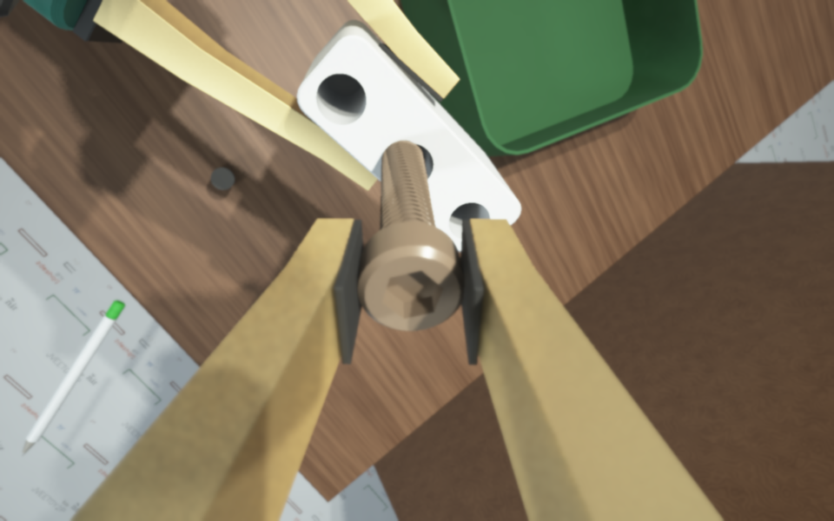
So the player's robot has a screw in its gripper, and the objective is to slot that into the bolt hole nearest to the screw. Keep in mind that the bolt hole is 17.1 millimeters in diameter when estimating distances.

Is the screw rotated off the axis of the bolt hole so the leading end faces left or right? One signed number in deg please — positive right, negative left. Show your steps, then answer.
Leading end at (402, 160)
50 mm back along its center line: (407, 229)
If it were straight, that would be at (417, 221)
The difference has a component of 11.5 px left
At about 3.61 px/mm, that's 11.5 / 3.61 = 3.2 mm
Its rear end leans asin(3.2 / 50) = 4° that way, so its leading end points right
Final answer: 4
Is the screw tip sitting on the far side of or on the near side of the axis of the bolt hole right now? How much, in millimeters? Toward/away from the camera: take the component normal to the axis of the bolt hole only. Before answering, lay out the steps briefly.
Leading end at (402, 160), bolt hole at (411, 165)
Gap along the axis ≈ 0.7 mm
Pushed straight in, it lands at (402, 159)
Its miss has a component of 8.3 px to the near side
Scale that way ≈ 2.59 px/mm
Offset = 8.3 / 2.59 = 3.2 mm
Final answer: 3.2 mm to the near side
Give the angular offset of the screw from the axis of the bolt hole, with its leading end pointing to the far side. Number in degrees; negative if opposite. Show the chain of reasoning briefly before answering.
Leading end at (402, 160)
50 mm back along its center line: (407, 229)
If it were straight, that would be at (417, 221)
The difference has a component of 5.3 px to the far side
At about 3.2 px/mm, that's 5.3 / 3.2 = 1.7 mm
Its rear end leans asin(1.7 / 50) = 2° that way, so its leading end points to the near side
Final answer: -2
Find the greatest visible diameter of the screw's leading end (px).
39
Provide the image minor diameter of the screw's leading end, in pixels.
37
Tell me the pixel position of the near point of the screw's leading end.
(398, 141)
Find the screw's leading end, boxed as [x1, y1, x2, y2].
[383, 141, 422, 178]
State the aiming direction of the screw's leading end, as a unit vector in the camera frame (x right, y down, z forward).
[-0.05, -0.56, 0.82]
